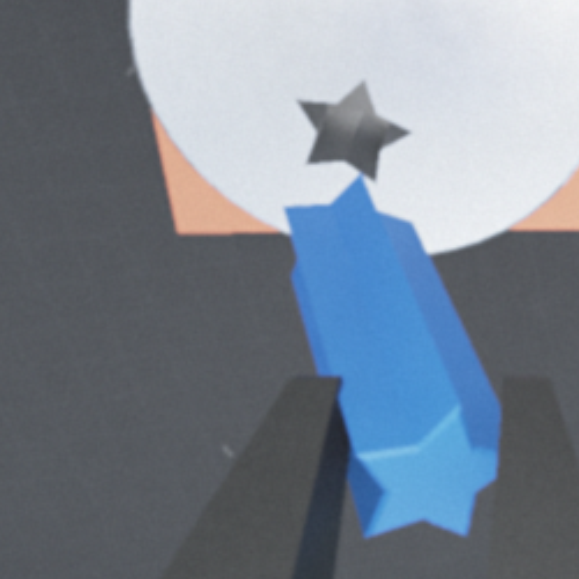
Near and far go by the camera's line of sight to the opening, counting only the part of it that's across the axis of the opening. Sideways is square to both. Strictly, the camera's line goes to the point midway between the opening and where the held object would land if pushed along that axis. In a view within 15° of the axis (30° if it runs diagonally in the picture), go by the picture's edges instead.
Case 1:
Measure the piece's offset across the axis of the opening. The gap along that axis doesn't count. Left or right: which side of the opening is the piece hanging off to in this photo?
right
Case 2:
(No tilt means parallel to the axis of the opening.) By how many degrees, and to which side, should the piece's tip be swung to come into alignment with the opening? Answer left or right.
18 degrees, right
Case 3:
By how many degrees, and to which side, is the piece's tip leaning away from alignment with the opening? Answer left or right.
18 degrees, left
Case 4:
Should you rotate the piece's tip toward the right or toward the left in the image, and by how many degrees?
Toward the right, 18°
